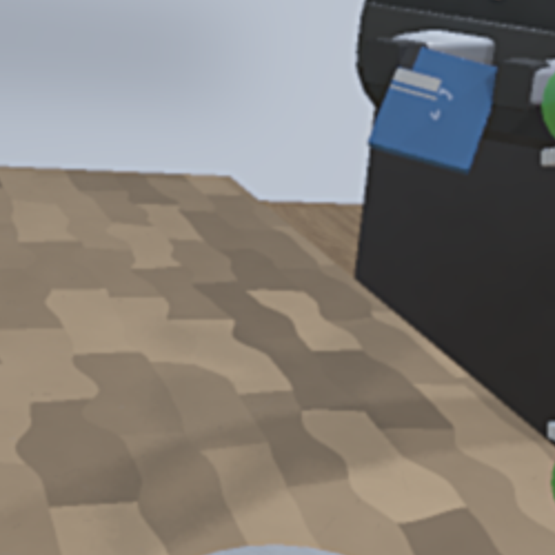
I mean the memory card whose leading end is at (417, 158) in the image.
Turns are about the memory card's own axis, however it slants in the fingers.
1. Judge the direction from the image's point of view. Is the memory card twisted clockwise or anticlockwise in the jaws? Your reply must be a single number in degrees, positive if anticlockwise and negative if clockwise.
-9
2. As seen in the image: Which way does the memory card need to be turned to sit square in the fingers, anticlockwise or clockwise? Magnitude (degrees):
9° anticlockwise
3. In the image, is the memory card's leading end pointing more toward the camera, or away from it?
toward
